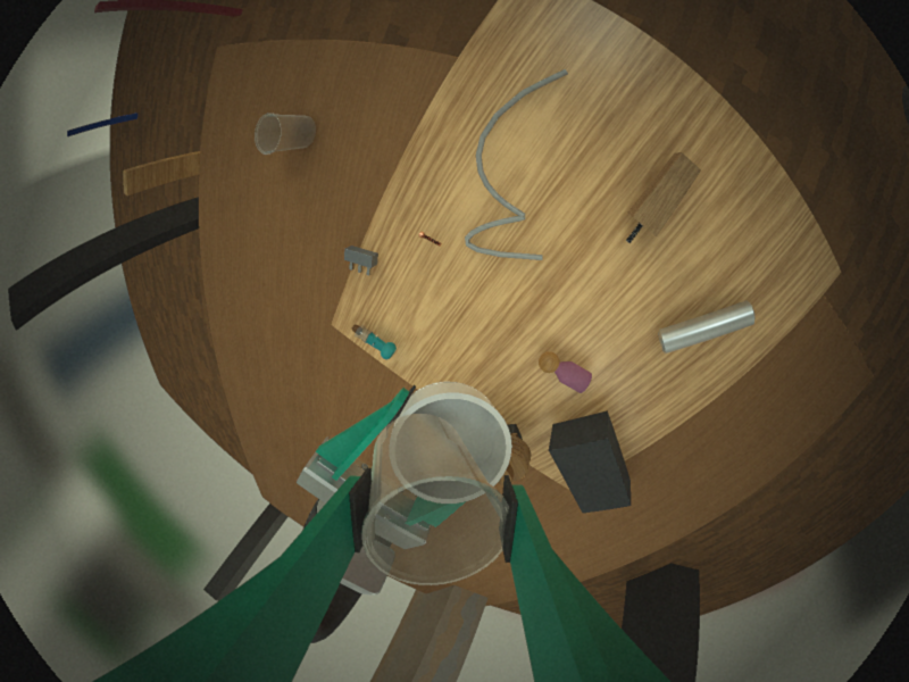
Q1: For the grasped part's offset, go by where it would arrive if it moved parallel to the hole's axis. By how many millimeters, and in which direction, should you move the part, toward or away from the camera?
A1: 2.0 mm away from the camera

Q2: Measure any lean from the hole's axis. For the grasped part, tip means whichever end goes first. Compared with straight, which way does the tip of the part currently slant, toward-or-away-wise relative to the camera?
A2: Toward the camera

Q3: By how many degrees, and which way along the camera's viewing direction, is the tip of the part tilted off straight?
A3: 4° toward the camera

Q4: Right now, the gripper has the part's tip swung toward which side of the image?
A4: Left

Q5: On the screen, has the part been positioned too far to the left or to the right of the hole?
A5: It has been positioned too far to the left.

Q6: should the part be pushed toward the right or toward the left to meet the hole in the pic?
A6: toward the right

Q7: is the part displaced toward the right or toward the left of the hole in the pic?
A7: toward the left
